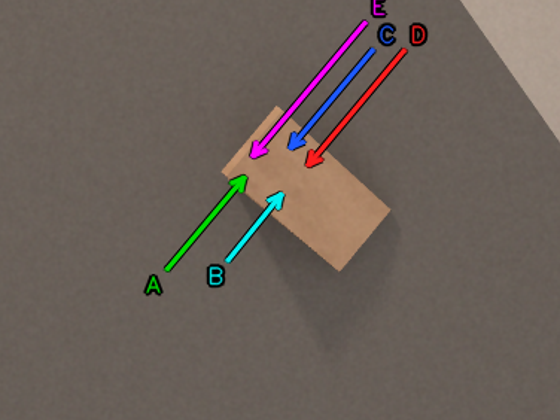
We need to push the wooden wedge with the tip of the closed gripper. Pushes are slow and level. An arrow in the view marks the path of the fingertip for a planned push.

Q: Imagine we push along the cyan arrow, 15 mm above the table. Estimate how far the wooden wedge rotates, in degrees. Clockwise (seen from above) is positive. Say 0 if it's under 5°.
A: 0
